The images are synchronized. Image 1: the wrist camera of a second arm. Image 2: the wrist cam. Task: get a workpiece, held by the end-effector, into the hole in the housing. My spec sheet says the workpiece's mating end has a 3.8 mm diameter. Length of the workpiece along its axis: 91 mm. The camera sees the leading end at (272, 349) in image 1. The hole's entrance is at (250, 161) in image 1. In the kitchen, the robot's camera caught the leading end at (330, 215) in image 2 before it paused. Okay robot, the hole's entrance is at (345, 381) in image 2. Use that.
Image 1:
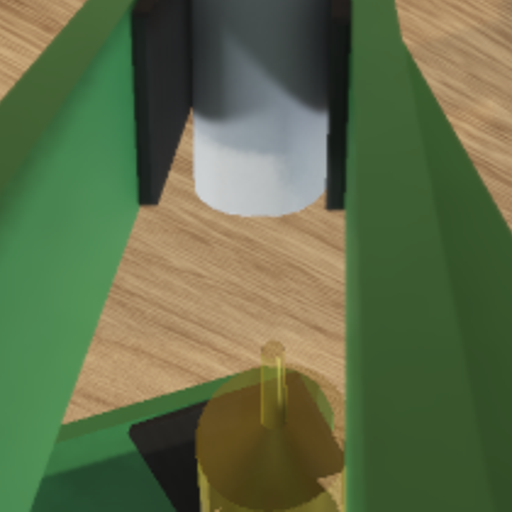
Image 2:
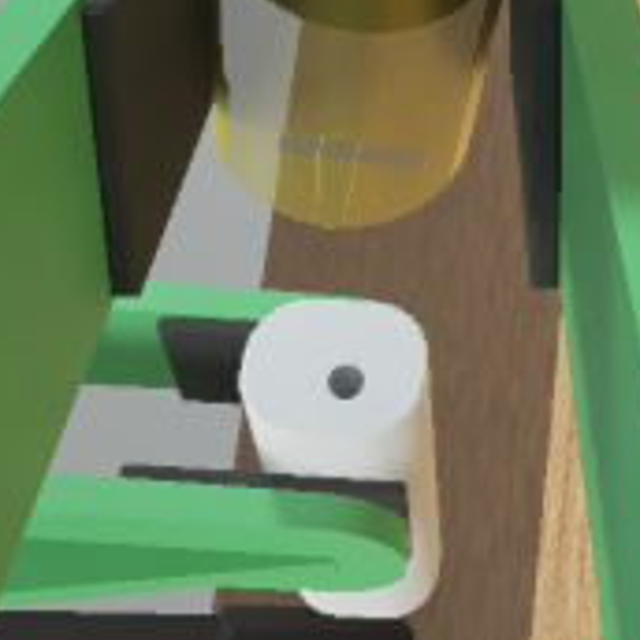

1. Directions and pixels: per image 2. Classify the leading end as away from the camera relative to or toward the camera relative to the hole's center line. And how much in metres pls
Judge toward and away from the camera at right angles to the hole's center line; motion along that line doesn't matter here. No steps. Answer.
0.0029 m away
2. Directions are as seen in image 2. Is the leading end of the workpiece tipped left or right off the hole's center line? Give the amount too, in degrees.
8° left
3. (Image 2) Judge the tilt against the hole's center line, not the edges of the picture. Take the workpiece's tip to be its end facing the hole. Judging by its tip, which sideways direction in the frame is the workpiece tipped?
Left
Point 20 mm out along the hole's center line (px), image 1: (250, 293)
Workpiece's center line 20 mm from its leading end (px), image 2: (345, 91)
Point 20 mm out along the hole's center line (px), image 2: (331, 291)
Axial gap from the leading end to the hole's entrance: 0.0292 m
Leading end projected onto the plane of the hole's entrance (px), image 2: (351, 355)
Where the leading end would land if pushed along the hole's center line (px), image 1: (274, 161)
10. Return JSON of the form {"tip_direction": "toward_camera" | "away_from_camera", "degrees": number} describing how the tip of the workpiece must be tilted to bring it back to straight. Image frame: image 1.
{"tip_direction": "away_from_camera", "degrees": 8}
